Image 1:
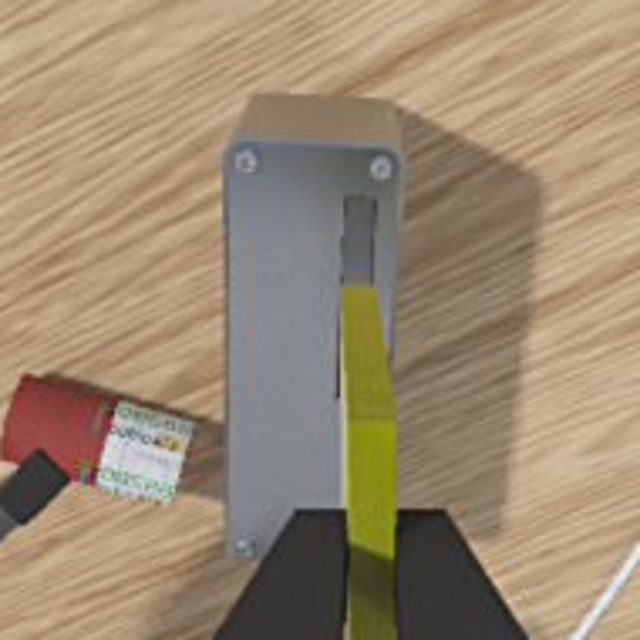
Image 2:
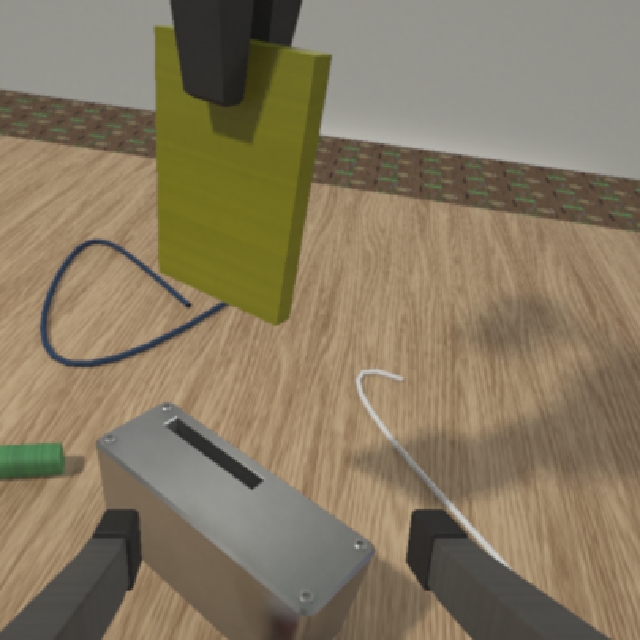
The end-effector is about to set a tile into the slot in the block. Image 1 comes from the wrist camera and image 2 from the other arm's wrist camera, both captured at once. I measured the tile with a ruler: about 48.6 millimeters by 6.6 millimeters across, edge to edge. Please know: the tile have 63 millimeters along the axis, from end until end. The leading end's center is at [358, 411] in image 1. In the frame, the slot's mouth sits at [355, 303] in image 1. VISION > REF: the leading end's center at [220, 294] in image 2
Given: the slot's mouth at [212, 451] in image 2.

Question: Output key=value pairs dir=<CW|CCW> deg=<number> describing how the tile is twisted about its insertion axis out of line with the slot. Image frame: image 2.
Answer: dir=CCW deg=3

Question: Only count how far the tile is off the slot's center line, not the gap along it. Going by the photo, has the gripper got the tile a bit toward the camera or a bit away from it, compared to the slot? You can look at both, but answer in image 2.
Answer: A bit away from the camera, 2 mm.

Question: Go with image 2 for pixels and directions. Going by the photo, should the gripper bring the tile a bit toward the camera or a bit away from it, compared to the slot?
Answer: A bit toward the camera, 2 mm.

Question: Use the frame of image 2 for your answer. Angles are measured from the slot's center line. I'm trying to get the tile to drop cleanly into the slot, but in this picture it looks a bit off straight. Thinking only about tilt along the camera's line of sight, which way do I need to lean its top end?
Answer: Toward the camera

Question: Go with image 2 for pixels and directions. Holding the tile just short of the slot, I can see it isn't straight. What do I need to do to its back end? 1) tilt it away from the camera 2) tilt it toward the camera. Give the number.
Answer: 2

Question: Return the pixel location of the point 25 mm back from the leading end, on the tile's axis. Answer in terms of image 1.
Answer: [363, 469]

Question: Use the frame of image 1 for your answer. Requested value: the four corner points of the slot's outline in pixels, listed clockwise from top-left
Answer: [344, 197], [377, 199], [365, 401], [335, 399]

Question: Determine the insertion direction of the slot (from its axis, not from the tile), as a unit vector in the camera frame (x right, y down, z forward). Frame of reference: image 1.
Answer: [0.00, -0.48, 0.88]

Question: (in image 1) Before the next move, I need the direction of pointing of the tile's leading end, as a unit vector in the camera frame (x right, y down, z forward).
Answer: [-0.04, -0.45, 0.89]

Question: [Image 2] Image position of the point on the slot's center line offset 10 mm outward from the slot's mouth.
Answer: [213, 432]

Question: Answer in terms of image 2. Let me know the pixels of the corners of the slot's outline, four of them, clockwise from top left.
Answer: [163, 424], [177, 417], [264, 479], [251, 489]

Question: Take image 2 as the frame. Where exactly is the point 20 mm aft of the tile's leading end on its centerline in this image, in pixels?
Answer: [225, 228]

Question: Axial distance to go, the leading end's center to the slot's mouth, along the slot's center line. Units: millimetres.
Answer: 66 mm

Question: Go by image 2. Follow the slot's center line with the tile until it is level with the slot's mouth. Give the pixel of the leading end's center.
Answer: [211, 447]

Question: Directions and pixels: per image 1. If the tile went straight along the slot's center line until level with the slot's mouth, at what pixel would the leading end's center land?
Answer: [361, 297]

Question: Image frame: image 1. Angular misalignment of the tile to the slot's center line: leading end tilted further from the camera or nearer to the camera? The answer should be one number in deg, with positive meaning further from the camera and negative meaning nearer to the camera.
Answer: 1

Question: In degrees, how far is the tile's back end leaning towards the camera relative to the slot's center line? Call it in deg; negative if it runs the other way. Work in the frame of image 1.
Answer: 1
